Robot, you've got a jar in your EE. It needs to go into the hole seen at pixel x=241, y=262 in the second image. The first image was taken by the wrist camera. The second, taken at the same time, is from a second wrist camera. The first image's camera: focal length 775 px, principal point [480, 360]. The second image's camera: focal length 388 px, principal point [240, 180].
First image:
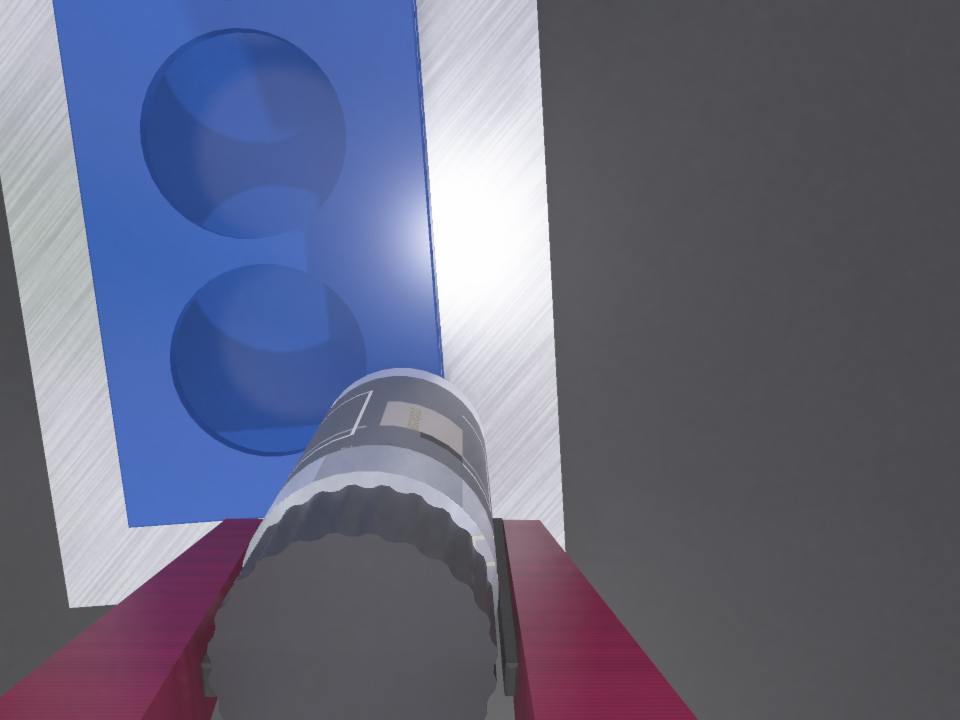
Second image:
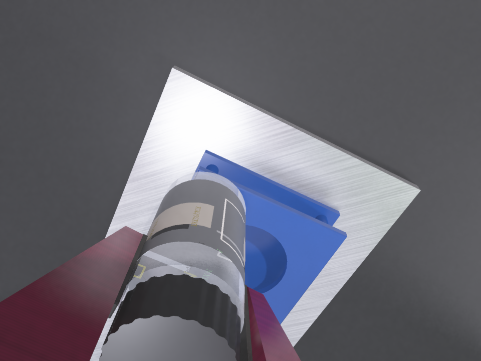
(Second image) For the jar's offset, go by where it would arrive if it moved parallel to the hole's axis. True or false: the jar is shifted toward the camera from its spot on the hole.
True
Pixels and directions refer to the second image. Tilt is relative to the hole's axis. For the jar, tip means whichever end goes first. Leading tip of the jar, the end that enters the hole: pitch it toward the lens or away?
Toward the lens
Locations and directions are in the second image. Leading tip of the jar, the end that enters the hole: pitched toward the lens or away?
Away
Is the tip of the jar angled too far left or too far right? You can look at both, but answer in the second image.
Too far left
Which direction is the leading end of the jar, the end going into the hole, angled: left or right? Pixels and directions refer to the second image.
left
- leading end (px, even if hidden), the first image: [404, 444]
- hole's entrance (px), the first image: [268, 362]
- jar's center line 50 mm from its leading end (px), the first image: [373, 580]
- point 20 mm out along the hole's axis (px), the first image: [237, 383]
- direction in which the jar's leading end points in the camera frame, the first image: [-0.02, -0.21, 0.98]
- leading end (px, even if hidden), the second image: [204, 207]
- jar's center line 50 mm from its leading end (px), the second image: [182, 308]
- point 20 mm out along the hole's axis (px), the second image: [238, 300]
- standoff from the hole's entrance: 0.9 mm
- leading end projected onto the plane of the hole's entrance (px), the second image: [205, 206]
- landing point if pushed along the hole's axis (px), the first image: [404, 443]
